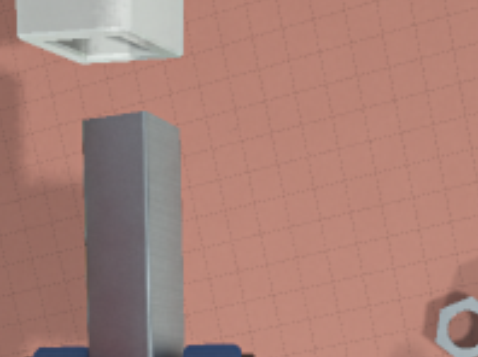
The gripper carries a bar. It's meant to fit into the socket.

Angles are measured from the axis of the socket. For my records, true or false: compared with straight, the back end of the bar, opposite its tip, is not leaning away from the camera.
True
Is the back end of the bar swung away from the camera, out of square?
No
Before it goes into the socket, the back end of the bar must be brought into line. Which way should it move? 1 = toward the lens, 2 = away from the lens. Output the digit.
2
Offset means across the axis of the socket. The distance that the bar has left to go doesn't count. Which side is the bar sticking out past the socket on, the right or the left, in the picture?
right
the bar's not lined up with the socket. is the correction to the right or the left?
to the left
